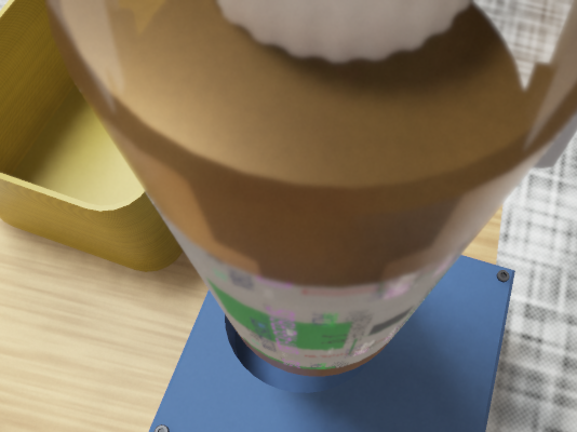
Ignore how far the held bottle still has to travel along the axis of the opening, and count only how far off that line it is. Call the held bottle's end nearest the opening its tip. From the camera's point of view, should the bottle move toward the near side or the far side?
Toward the far side.

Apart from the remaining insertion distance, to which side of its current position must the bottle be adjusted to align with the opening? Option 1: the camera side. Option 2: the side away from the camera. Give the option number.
2

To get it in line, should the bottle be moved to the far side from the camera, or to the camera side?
To the far side from the camera, 1.7 mm.

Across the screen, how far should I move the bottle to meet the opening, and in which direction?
4.3 mm to the left

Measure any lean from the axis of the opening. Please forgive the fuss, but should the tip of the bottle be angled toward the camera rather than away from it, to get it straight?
Yes
